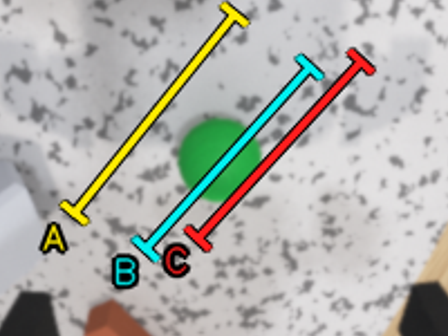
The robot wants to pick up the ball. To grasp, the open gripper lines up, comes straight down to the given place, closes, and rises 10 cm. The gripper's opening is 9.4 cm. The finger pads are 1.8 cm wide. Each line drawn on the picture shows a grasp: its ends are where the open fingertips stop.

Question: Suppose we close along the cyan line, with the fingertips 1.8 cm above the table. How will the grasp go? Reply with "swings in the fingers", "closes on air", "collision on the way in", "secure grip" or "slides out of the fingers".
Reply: secure grip
